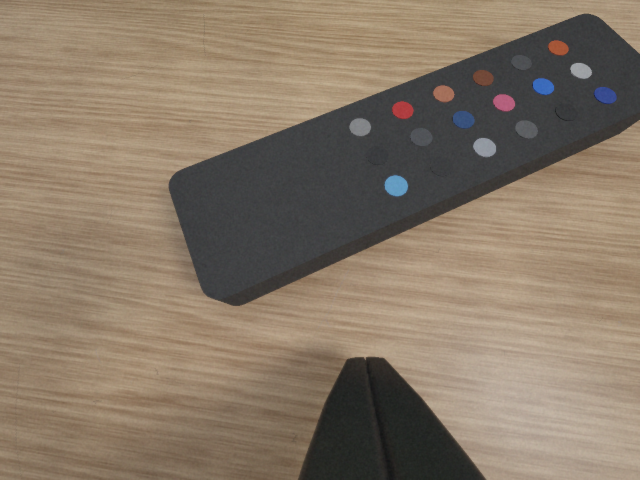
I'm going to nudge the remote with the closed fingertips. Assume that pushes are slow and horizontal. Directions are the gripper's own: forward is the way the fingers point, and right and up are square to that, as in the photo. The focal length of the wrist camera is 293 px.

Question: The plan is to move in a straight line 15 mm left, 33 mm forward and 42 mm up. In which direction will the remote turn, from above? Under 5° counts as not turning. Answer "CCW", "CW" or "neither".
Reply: CW

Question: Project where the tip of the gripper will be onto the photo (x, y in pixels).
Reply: (306, 188)

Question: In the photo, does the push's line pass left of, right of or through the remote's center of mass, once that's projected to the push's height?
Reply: Left of it

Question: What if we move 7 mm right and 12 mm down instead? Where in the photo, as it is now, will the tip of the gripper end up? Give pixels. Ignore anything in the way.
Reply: (387, 399)

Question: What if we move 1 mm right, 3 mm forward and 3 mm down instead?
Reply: (366, 365)

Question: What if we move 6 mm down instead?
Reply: (364, 383)
